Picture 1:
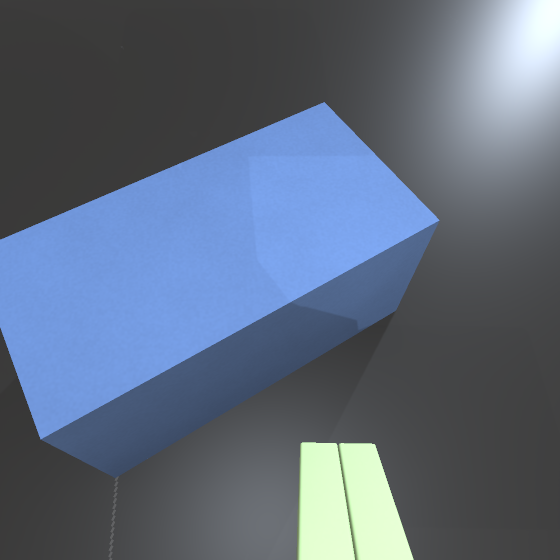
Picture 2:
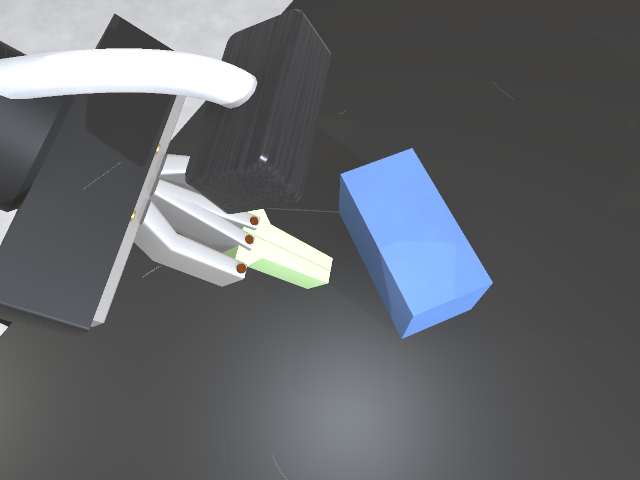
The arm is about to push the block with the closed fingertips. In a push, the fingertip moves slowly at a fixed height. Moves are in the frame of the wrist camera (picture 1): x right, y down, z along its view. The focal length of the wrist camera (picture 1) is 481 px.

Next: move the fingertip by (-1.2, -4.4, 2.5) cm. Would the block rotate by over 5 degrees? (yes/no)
yes

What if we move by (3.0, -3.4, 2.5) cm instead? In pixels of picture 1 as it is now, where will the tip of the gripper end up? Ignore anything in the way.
(442, 309)

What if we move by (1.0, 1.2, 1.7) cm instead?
(367, 499)

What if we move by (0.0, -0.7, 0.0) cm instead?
(335, 444)
